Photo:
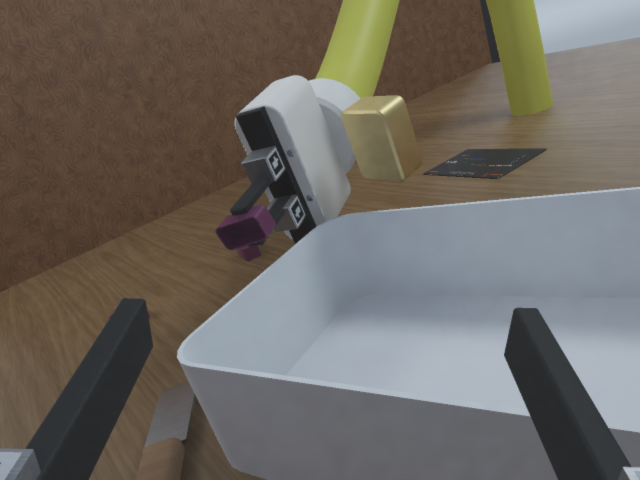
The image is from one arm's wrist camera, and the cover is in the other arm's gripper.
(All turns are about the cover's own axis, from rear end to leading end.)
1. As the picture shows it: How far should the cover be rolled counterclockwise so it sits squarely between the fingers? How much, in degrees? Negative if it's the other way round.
-8
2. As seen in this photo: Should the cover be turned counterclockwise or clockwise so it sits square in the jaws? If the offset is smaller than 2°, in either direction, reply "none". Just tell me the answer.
clockwise
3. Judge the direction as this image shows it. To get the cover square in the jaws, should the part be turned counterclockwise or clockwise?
clockwise
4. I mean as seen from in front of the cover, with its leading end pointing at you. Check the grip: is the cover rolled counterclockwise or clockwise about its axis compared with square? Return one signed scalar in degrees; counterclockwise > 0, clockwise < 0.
8
